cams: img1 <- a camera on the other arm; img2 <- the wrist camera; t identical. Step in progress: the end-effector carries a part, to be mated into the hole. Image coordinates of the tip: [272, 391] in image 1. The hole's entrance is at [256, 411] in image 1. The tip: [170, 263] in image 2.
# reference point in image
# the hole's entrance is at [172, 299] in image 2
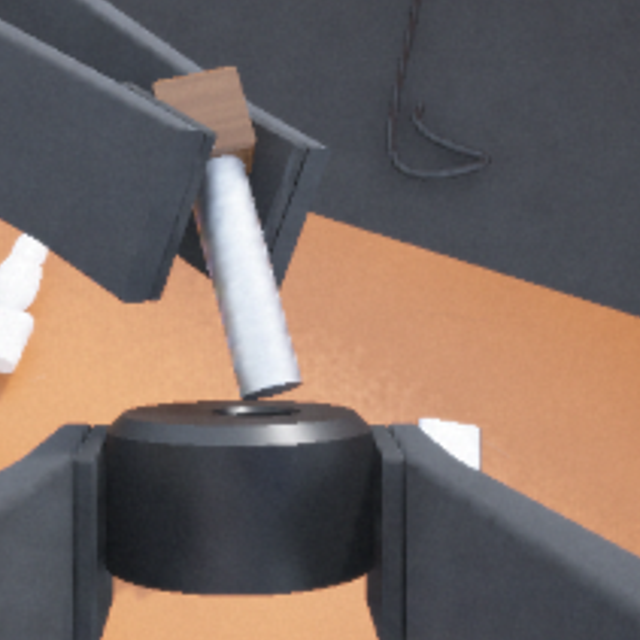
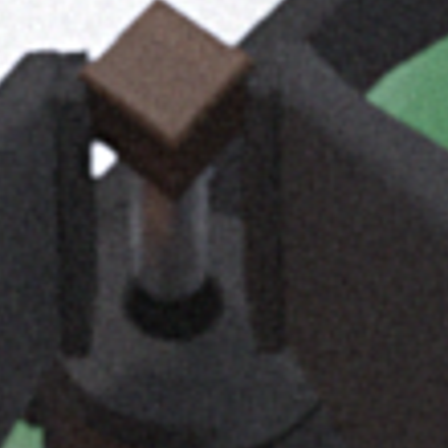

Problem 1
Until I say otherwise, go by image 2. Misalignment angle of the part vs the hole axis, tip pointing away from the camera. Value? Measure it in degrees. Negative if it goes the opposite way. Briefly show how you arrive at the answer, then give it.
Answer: If it were straight, the part would be seen about 44° from end-on
It's seen about 24° from end-on
Its tail end leans 44 - 24 = 20° nearer to the camera, so its tip points further from the camera
So: 20
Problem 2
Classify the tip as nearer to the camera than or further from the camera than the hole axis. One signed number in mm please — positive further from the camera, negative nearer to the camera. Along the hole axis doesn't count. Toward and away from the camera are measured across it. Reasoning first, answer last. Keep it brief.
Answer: Image 2: tip at [170, 263], hole at [172, 299]
Image 1: tip at [272, 391], hole at [256, 411]
Let g be the gap along the axis, d the offset away from image 2's camera, and s the offset to the right in image 2
s ≈ -0.1 mm
In image 2 it looks 3.5 mm out along the axis: 0.68 g + 0.73 d = 3.5
In image 1 it looks 2.3 mm out along the axis: 0.99 g - 0.08 d - 0.08 s = 2.3
Solving: g = 2.5 mm, d = 2.5 mm
So: 2.5
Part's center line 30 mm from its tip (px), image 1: [210, 157]
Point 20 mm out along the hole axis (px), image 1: [255, 240]
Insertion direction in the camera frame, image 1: [0.01, 1.00, -0.09]
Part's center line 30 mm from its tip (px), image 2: [167, 119]
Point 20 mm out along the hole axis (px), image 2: [171, 148]
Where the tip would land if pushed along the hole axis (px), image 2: [171, 281]
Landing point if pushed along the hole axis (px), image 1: [272, 413]
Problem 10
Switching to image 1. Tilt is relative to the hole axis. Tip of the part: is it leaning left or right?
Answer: Right.
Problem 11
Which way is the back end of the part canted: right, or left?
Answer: It's canted left.
